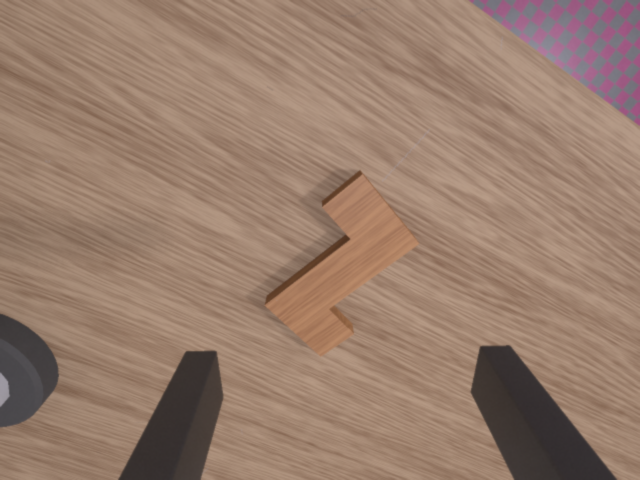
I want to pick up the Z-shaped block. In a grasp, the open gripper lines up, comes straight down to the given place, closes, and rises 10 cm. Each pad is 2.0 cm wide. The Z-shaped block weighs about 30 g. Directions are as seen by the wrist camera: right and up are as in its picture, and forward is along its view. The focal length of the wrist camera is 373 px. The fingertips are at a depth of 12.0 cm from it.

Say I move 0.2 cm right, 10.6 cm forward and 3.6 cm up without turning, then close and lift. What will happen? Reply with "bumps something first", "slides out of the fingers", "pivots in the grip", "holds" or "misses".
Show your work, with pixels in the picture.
Open fingertips: [271, 252] and [406, 250]
Their height above the table: 0.7 cm
Way in: a finger hits the Z-shaped block at [414, 238].
Answer: bumps something first

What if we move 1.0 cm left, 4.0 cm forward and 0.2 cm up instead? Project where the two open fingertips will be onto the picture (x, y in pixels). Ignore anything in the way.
[222, 337] and [413, 333]

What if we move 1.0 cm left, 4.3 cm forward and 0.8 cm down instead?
[222, 357] and [410, 354]
